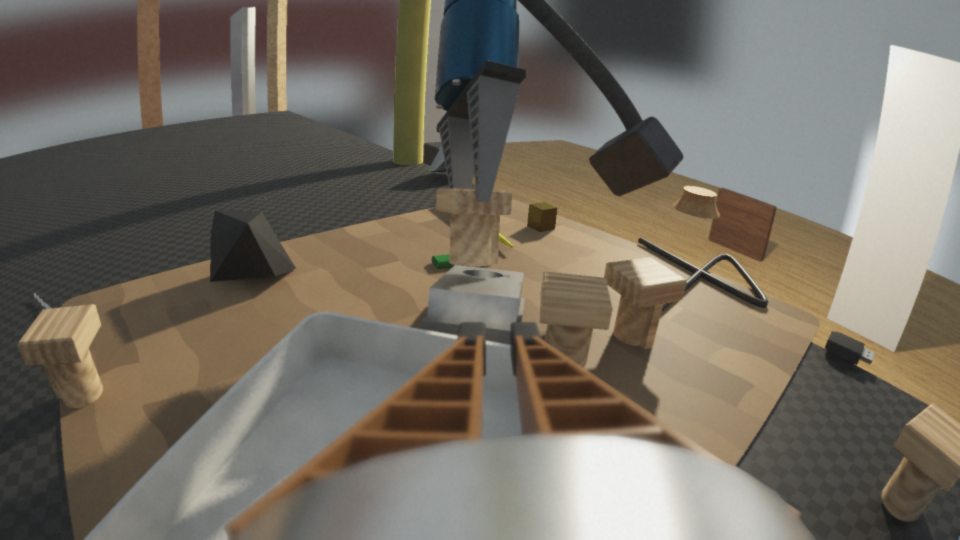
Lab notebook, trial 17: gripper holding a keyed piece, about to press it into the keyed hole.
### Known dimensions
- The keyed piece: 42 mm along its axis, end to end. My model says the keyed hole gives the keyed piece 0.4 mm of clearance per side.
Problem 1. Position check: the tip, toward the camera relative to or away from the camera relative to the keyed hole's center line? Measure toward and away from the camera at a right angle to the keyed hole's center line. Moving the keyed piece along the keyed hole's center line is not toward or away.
toward

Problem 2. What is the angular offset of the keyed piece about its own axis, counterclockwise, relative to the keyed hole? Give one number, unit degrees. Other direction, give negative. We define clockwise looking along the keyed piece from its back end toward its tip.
+26
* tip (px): (470, 263)
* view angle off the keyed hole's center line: 80°
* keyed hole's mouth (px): (483, 273)
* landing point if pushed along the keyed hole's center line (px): (468, 276)
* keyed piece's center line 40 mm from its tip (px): (472, 192)
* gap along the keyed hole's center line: 7.8 mm
